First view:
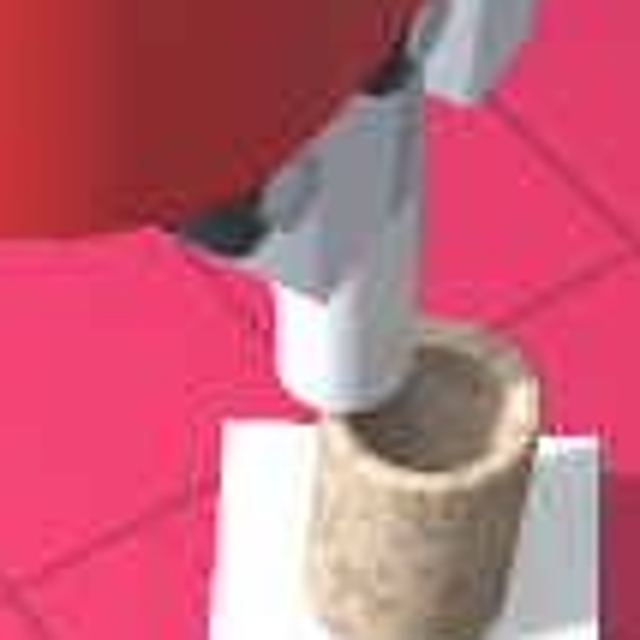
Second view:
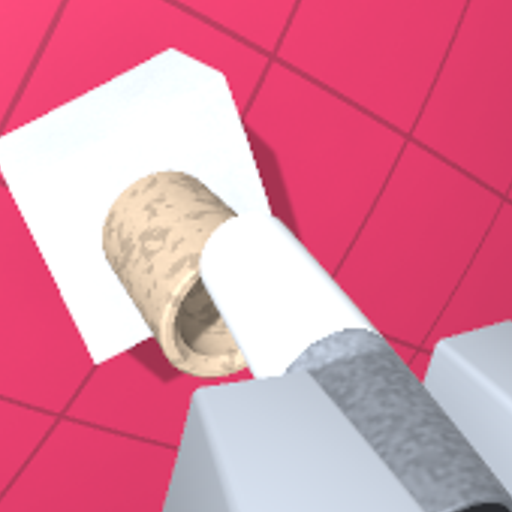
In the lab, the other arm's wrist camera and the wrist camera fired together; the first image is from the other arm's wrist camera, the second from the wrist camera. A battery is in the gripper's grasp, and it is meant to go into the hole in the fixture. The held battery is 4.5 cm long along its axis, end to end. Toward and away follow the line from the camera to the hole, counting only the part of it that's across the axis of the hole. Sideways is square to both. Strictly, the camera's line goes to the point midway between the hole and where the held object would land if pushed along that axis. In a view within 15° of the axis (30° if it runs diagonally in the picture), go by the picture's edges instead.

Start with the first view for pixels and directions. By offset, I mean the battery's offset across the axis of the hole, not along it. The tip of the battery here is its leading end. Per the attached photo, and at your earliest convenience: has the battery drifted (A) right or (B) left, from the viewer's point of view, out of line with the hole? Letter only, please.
B
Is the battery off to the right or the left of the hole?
It's off to the left.
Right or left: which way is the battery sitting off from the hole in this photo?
left
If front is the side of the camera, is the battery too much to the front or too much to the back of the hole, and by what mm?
Too much to the back, 2.7 mm.
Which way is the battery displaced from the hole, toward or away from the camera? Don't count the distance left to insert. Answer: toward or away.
away
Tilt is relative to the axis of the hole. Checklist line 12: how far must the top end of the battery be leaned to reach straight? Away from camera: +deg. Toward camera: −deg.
7.0°
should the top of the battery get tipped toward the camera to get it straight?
no
